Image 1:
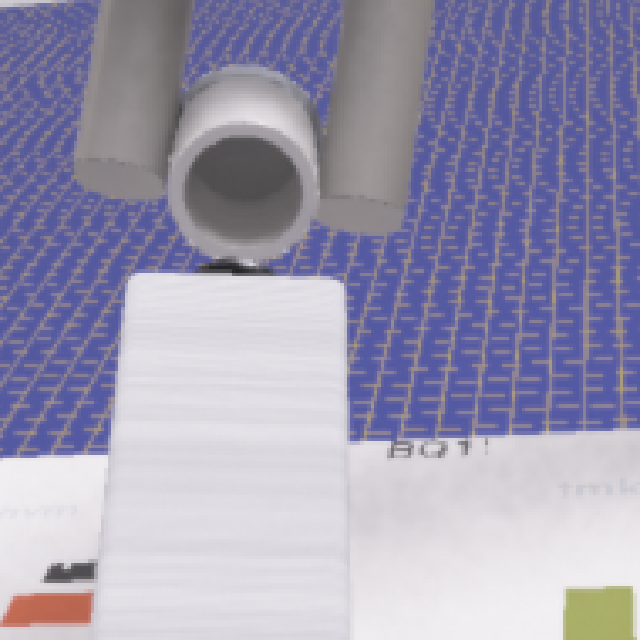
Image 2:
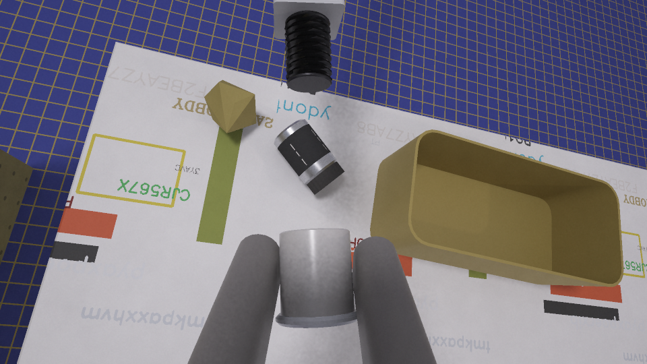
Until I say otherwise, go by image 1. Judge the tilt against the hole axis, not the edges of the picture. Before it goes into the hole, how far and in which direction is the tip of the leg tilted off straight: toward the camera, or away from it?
6° away from the camera

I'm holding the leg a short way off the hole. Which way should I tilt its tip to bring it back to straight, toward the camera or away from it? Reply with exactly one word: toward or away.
toward

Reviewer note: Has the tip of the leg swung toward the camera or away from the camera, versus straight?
The tip has swung 6° away from the camera.
